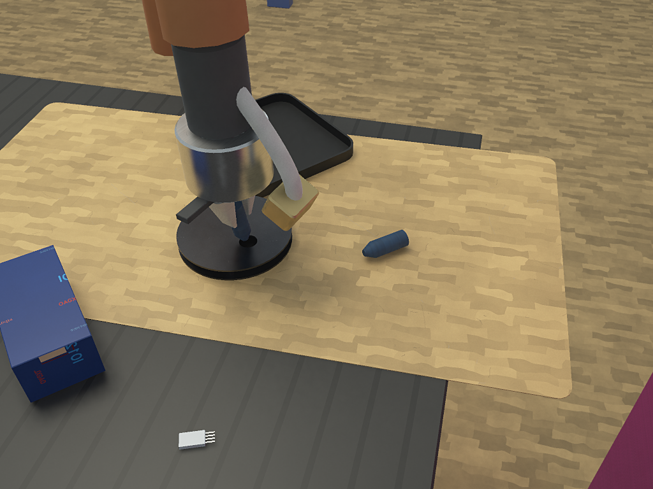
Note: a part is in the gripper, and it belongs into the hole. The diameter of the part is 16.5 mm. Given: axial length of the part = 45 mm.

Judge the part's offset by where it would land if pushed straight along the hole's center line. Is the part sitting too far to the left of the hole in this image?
Yes
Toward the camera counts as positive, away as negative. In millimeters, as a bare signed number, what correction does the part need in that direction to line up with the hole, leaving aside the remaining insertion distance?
3
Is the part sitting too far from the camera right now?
Yes
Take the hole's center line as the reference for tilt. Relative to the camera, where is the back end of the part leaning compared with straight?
Toward the camera
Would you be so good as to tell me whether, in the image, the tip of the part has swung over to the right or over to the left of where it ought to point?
It has swung 9° over to the right.
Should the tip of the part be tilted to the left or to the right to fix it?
The tip should be tilted to the left.
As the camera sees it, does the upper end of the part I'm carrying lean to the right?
No
